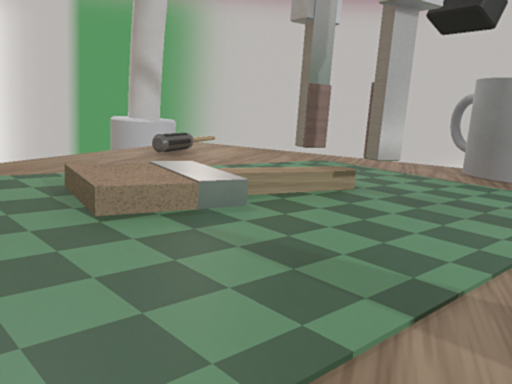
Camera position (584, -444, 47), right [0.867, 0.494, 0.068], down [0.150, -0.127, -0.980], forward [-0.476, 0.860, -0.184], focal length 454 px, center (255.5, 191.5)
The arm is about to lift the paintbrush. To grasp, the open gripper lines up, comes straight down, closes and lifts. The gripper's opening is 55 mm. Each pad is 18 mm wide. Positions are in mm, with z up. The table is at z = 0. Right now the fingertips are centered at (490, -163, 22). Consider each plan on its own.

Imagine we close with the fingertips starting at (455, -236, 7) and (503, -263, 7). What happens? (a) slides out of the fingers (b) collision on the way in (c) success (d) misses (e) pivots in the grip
b

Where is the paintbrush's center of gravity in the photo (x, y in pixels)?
(203, 181)

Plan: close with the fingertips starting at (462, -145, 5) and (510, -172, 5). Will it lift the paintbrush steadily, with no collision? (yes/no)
yes

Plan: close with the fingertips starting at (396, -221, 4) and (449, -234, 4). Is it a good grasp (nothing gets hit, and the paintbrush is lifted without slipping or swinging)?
No.

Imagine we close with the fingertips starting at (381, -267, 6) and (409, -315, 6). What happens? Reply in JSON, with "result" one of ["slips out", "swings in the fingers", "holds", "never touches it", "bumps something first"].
{"result": "slips out"}

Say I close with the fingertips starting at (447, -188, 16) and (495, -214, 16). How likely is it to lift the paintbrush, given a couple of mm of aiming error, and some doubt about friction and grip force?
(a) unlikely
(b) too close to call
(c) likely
a

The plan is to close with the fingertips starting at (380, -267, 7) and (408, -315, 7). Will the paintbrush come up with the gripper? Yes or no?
No

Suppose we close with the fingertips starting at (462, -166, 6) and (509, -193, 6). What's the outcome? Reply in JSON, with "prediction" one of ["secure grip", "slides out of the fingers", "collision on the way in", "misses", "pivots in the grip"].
{"prediction": "secure grip"}

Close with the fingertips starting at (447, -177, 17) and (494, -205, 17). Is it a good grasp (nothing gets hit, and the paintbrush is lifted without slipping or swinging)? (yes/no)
no

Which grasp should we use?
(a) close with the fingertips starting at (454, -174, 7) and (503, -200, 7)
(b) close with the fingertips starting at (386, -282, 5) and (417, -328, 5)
(a)

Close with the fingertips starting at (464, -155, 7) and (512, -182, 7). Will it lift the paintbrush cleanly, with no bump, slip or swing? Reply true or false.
true
